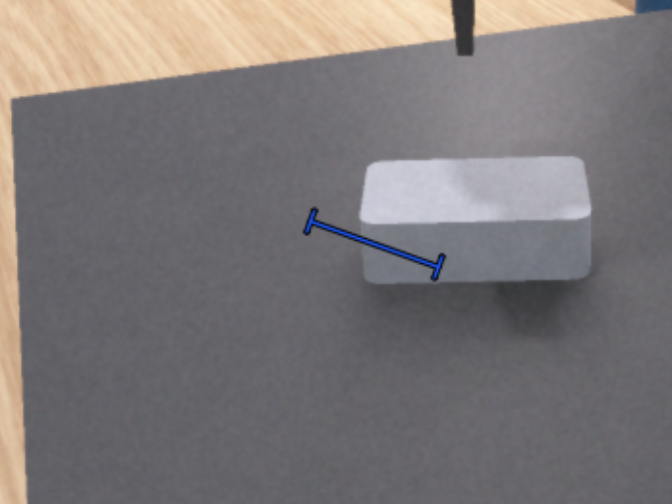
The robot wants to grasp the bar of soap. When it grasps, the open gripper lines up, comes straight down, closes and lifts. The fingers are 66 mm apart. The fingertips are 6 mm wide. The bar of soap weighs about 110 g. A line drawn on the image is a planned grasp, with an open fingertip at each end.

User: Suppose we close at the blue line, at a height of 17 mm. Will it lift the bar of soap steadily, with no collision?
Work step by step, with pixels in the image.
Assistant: Open fingertips: [310, 221] and [438, 267]
Way in: clear.
The fingers overlap it by 9 mm from their tips.
They meet a corner or a slope.
That's too steep for friction to hold.
Answer: No
